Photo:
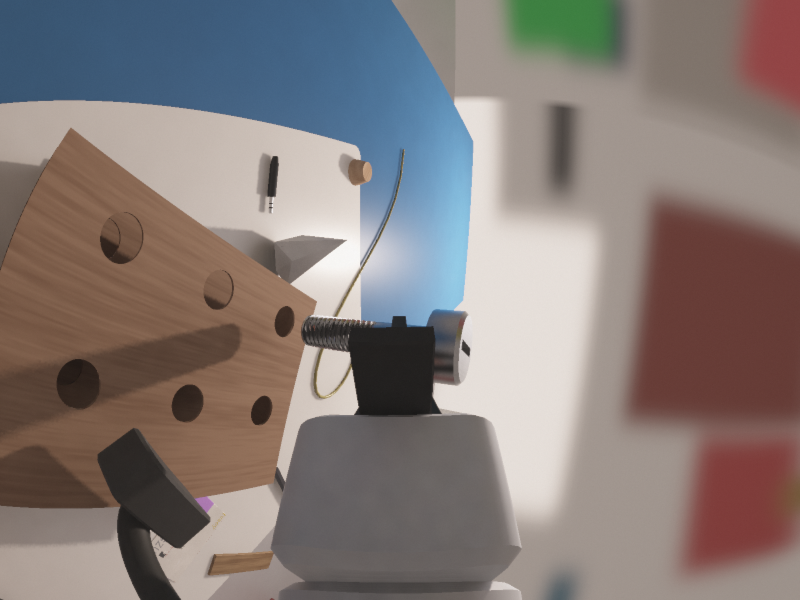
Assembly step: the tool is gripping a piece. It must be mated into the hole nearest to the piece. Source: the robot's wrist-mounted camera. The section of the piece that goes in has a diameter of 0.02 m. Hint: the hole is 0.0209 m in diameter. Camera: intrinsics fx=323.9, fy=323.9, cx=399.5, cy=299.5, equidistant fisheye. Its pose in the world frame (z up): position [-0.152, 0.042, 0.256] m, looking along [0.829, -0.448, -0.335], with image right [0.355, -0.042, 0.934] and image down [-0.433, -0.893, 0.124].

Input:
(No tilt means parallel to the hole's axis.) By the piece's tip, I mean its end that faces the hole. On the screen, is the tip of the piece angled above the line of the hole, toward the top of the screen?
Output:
No
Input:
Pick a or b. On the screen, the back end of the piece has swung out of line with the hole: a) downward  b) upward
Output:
b
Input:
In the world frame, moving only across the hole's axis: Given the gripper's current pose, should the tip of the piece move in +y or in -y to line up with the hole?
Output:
+y
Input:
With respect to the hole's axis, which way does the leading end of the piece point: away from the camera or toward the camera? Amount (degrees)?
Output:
away, 4°
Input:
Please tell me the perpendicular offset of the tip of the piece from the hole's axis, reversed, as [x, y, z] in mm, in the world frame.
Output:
[1.7, 1.2, 0.0]
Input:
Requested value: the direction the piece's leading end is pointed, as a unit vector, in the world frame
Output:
[0.02, -0.08, -1.00]
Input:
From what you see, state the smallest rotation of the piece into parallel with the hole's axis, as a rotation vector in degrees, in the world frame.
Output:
[5, 1, 0]
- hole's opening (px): [285, 321]
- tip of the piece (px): [309, 330]
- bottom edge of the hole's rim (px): [281, 337]
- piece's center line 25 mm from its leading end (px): [343, 334]
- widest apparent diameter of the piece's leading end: 29 px
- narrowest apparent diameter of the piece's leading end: 18 px
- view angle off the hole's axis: 51°
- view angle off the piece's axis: 52°
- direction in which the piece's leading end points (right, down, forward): [-0.92, -0.06, 0.38]
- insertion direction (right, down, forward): [-0.93, -0.12, 0.34]
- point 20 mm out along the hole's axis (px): [309, 326]
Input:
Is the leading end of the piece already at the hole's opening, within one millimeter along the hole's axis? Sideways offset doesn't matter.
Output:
no
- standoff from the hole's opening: 22 mm
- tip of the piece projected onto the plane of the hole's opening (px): [283, 324]
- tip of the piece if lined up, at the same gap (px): [311, 327]
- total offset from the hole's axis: 2 mm
